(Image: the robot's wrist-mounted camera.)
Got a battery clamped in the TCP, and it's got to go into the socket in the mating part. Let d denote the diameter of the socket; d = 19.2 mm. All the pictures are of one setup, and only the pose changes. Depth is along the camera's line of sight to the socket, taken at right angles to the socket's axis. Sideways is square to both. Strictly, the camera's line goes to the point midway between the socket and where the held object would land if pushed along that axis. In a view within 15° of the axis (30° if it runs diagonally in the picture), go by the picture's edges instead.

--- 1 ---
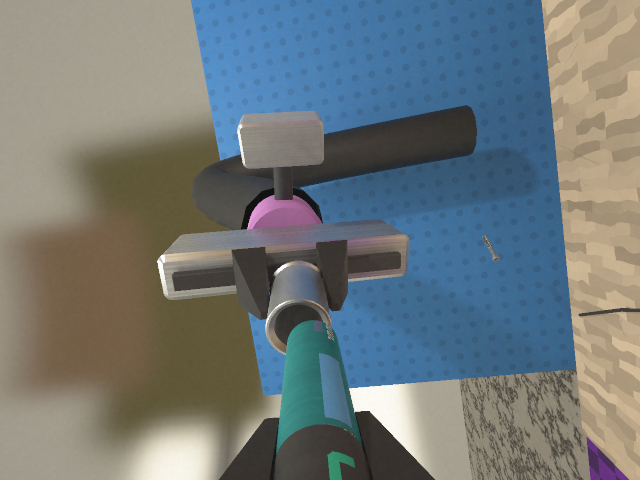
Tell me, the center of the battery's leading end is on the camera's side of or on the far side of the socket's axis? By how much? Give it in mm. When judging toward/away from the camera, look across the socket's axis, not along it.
0.7 mm to the far side

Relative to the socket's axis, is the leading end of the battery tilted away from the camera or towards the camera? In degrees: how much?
7° away

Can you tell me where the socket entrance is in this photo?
[298, 329]

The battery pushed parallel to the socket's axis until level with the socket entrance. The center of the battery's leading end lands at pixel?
[311, 330]

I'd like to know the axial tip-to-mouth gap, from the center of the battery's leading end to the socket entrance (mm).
8.7

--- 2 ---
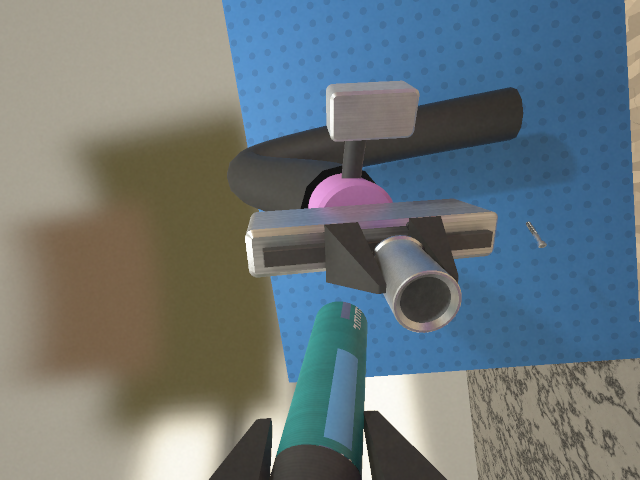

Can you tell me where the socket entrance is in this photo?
[427, 303]

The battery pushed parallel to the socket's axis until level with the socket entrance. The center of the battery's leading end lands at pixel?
[339, 316]

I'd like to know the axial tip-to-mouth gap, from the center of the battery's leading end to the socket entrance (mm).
4.5

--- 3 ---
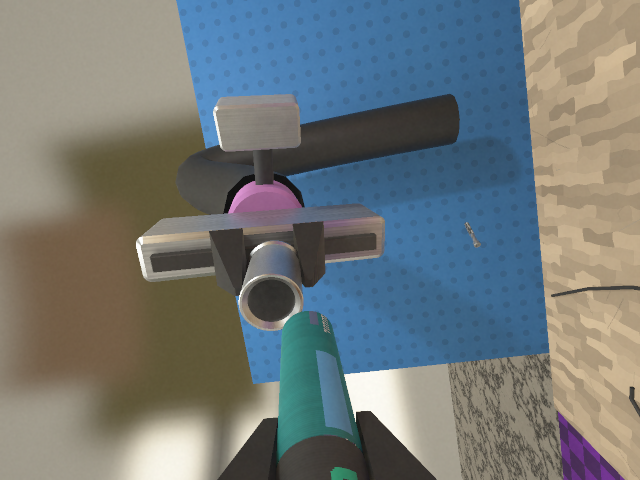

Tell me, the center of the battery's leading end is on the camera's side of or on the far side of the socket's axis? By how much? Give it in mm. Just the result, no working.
3.1 mm to the far side

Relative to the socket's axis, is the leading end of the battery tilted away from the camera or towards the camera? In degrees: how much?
2° away

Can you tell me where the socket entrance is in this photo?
[271, 303]

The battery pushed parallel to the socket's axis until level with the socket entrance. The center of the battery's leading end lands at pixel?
[305, 309]

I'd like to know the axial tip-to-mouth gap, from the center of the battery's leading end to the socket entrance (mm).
16.5
